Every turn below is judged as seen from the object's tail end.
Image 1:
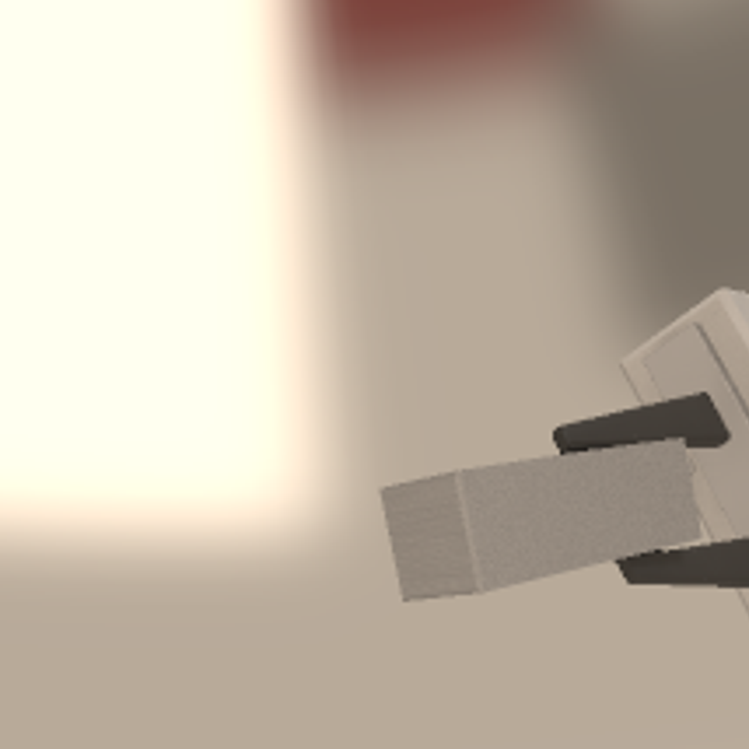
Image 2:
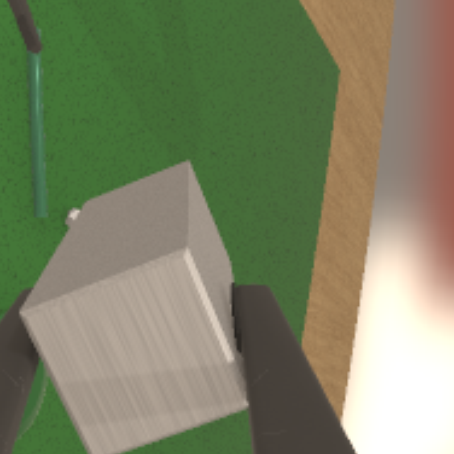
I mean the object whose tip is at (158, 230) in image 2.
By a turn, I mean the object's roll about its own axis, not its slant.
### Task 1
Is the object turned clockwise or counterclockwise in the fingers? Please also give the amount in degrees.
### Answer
21 deg counterclockwise

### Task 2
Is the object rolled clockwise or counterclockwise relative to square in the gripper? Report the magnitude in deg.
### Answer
21 deg counterclockwise
